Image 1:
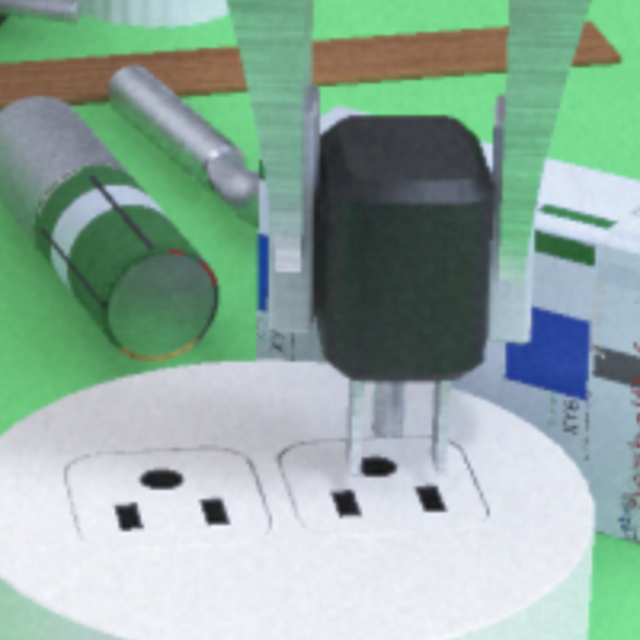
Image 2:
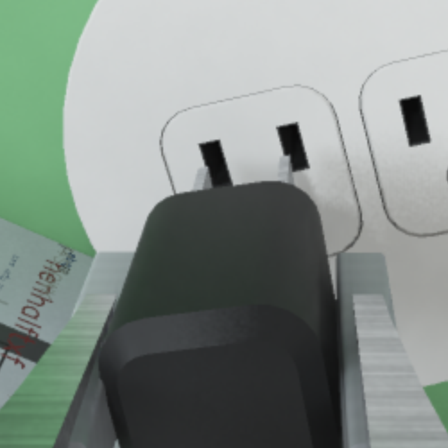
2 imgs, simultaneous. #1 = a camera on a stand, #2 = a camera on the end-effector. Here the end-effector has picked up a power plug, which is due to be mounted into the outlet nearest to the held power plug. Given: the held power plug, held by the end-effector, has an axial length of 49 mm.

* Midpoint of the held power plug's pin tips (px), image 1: [391, 451]
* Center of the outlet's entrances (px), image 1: [382, 485]
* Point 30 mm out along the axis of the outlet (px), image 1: [388, 303]
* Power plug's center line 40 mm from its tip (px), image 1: [404, 205]
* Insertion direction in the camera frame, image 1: [-0.03, 0.91, 0.41]
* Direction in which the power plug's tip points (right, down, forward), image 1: [-0.04, 0.91, 0.40]
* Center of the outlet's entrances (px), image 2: [262, 184]
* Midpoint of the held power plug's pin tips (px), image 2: [253, 208]
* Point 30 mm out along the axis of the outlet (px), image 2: [252, 294]
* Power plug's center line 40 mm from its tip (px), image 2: [230, 383]
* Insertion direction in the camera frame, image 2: [0.02, -0.30, 0.95]
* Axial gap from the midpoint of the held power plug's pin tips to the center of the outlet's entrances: 5 mm
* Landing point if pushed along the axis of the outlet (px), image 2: [255, 192]
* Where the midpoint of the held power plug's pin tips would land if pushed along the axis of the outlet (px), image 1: [390, 480]
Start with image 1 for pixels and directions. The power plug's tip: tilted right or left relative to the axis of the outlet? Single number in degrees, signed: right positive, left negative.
-1
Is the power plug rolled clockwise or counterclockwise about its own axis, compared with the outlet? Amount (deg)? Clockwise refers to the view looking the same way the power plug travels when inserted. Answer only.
Clockwise, 4°
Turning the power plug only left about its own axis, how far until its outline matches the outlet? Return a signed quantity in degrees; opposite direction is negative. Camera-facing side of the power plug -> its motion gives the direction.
-4
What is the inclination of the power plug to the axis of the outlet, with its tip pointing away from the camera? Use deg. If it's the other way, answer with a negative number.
0
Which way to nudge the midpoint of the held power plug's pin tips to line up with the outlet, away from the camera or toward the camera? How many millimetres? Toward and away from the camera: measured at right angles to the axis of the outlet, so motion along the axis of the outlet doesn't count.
Toward, 1 mm
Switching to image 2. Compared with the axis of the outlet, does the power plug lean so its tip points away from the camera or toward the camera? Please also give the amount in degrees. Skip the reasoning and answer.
0°
